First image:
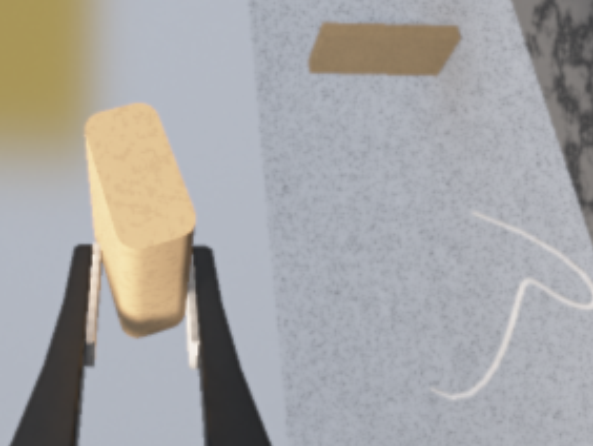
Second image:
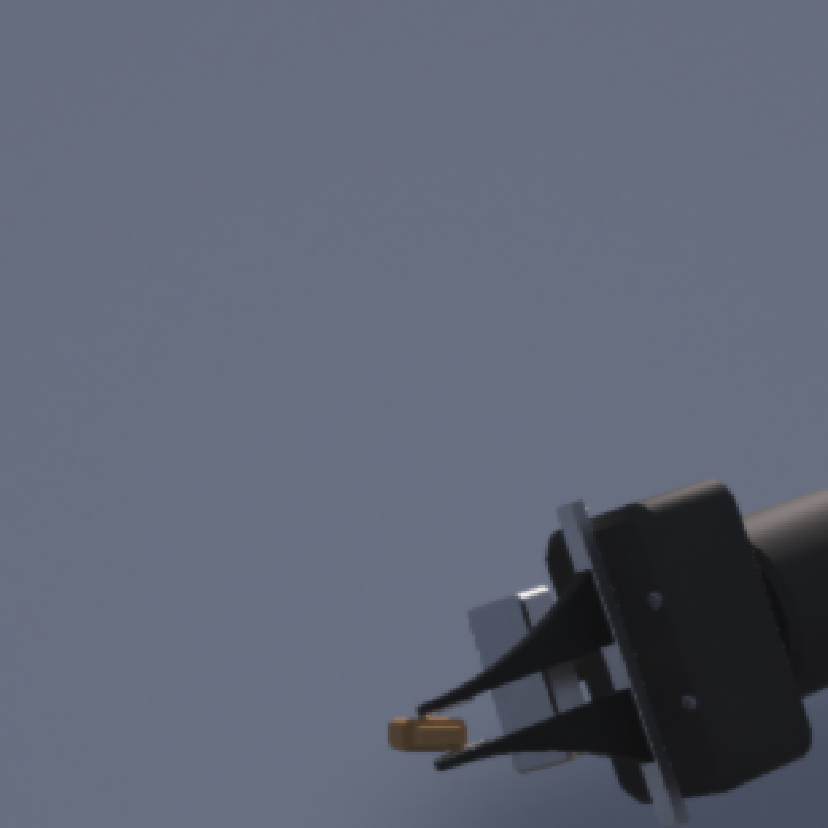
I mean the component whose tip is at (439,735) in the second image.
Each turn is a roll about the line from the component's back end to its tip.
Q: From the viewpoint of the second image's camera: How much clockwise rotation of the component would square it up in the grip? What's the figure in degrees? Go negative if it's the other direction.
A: -18
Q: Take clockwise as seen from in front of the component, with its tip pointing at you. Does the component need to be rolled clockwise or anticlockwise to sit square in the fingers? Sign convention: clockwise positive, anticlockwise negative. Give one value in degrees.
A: -18
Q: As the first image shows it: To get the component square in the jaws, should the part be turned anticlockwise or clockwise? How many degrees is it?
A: 18° clockwise
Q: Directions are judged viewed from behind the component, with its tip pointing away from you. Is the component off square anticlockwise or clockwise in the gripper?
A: anticlockwise
